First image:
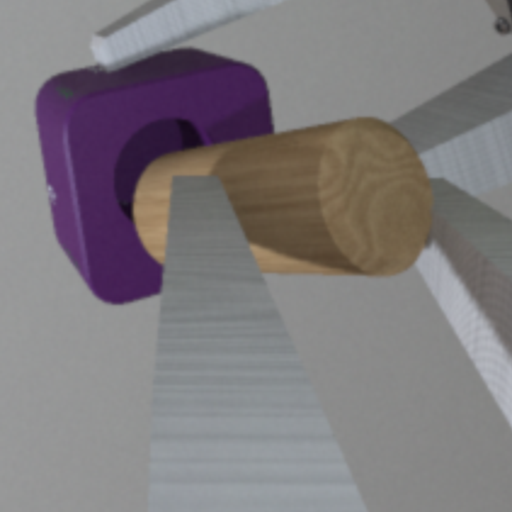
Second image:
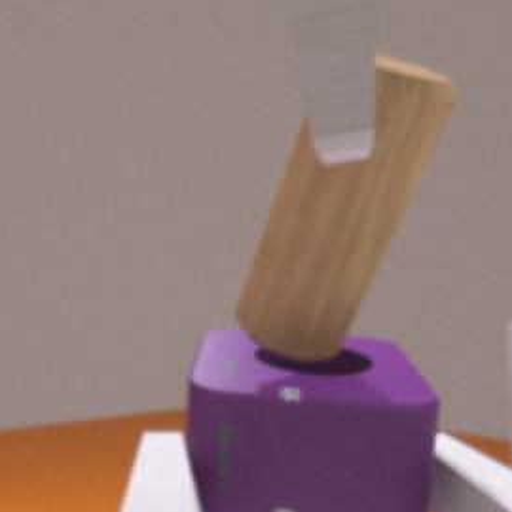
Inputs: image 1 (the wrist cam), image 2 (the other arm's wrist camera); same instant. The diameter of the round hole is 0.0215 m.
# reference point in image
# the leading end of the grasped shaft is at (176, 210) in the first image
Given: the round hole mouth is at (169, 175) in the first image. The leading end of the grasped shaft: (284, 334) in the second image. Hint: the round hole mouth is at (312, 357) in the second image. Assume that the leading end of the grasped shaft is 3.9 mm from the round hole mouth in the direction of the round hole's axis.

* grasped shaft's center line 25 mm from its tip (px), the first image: (265, 203)
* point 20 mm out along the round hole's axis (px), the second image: (319, 251)
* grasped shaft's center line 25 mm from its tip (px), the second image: (333, 215)
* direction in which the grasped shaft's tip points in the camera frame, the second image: [-0.22, 0.85, 0.48]
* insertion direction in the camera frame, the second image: [-0.01, 0.98, 0.18]
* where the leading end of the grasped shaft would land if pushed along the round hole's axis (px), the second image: (283, 354)
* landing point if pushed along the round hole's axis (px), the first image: (169, 204)
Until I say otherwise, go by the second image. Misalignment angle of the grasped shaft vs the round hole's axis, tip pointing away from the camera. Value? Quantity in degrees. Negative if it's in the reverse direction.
15.4
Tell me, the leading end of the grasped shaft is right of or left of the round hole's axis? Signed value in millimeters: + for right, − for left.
-5.3
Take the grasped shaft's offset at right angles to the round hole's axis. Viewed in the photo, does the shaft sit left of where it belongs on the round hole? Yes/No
Yes
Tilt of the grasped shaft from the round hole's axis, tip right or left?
left
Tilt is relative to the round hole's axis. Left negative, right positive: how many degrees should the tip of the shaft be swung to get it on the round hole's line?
16.5°
